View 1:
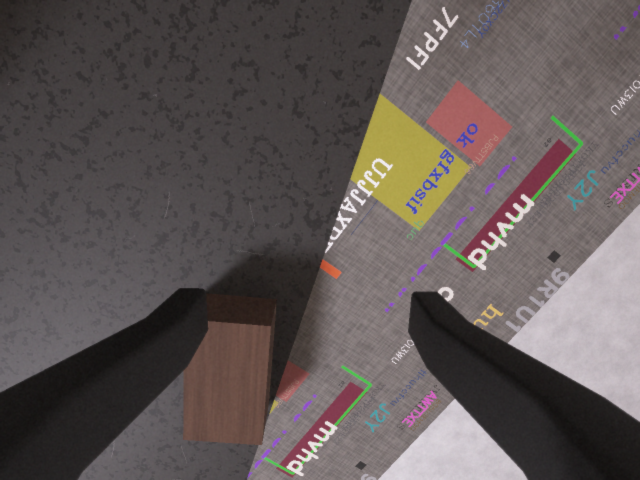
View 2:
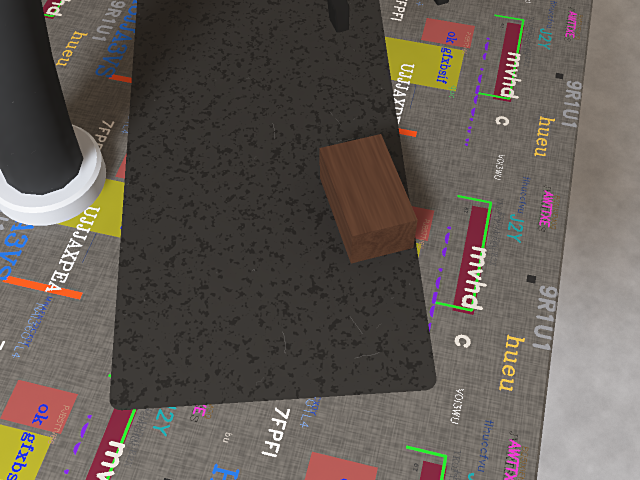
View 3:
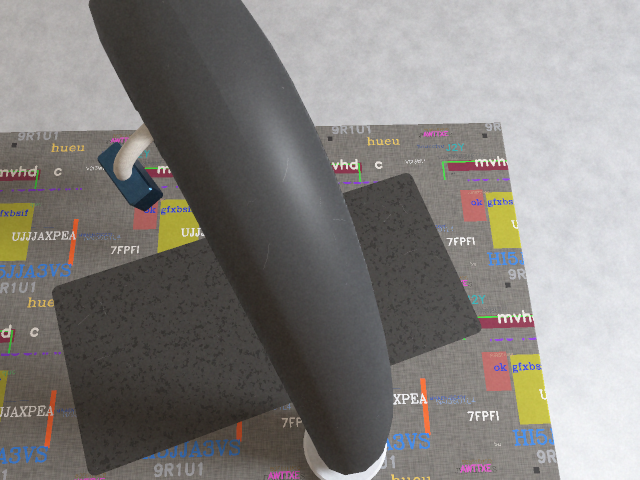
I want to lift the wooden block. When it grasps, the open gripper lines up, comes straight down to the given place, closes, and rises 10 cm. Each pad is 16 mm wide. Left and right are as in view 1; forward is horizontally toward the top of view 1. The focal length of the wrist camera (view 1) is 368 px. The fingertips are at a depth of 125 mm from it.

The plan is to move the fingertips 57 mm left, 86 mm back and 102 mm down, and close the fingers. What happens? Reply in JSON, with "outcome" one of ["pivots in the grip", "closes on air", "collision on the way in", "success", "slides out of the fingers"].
{"outcome": "success"}

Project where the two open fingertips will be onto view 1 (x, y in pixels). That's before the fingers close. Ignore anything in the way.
(173, 362) and (277, 363)

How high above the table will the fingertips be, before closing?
13 mm

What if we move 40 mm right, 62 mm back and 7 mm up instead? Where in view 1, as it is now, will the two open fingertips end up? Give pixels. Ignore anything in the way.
(325, 473) and (512, 473)

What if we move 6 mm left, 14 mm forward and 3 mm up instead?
(182, 275) and (397, 278)

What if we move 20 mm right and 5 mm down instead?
(269, 303) and (462, 306)

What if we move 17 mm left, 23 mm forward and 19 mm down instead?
(170, 231) and (356, 234)
